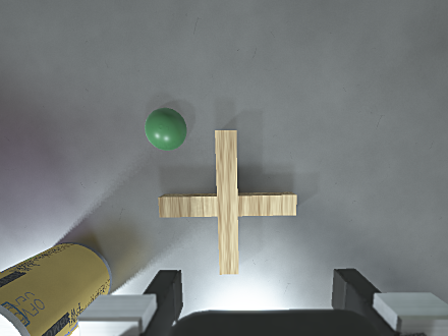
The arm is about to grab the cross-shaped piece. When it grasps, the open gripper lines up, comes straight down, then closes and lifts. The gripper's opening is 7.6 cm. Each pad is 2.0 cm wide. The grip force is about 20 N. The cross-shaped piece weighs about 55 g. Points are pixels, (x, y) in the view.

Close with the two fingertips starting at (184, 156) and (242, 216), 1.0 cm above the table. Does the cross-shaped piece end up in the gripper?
No
